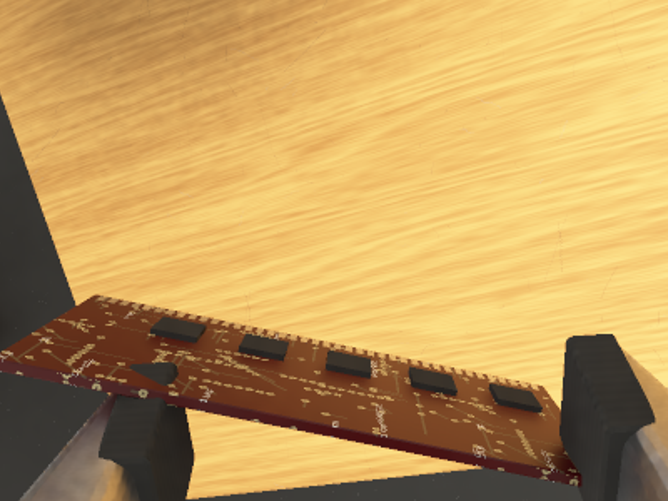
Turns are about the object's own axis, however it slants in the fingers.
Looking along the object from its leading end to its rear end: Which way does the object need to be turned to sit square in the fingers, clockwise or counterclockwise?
Clockwise
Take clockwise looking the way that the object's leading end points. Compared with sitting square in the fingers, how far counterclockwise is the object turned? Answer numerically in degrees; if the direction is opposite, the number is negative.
-16
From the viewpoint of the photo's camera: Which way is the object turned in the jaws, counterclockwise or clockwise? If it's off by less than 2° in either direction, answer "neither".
Clockwise
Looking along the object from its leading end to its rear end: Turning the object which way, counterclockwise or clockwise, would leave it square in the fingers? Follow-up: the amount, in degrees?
Clockwise, 16°
